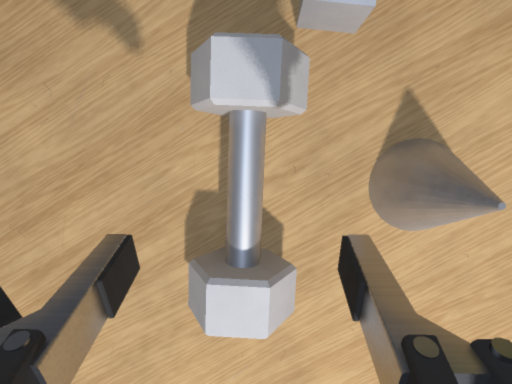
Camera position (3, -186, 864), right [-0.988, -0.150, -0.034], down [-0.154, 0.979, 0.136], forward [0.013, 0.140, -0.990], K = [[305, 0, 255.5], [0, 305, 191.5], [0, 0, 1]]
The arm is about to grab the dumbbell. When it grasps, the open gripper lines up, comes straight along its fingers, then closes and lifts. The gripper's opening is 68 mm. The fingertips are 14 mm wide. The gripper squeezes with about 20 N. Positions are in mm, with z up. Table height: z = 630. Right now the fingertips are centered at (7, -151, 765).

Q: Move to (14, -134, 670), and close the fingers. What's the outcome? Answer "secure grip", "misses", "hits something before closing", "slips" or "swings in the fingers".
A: slips

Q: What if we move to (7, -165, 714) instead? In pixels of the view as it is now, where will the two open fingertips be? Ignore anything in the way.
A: (182, 192) and (320, 191)

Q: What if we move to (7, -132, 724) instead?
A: (169, 262) and (311, 263)

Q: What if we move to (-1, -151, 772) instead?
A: (152, 262) and (369, 263)

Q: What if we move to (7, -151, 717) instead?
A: (177, 219) and (316, 219)
